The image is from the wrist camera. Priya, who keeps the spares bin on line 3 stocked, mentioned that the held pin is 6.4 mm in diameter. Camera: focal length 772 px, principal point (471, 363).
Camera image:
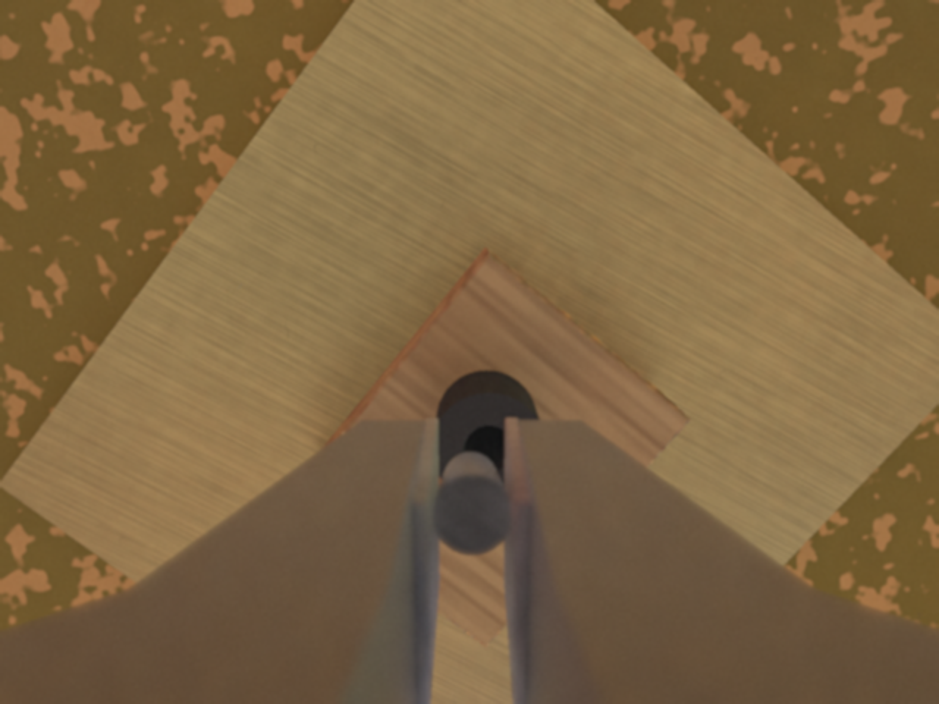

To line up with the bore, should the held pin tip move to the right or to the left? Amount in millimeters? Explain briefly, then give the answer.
Tip at (470, 478), bore at (488, 449)
Gap along the axis ≈ 11.7 mm
Pushed straight in, it lands at (470, 449)
Its miss has a component of 18.4 px to the left
Scale that way ≈ 7.38 px/mm
Offset = 18.4 / 7.38 = 2.5 mm
So: right, 2.5 mm
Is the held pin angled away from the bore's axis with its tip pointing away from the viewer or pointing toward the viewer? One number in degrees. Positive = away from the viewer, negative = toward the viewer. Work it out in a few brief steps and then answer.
If it were straight, the held pin would be seen about 19° from end-on
It's seen about 5° from end-on
Its tail end leans 19 - 5 = 14° toward the viewer, so its tip points away from the viewer
So: 14
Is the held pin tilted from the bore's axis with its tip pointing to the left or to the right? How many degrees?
left, 1°
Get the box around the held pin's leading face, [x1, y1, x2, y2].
[443, 452, 497, 505]
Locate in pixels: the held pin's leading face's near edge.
(469, 452)
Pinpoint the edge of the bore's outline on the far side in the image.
(489, 472)
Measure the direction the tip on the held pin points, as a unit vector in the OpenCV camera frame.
[-0.01, 0.06, 1.00]
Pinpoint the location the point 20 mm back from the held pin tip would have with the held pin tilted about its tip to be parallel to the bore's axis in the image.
(470, 549)
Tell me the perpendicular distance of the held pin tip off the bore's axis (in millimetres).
2.5 mm
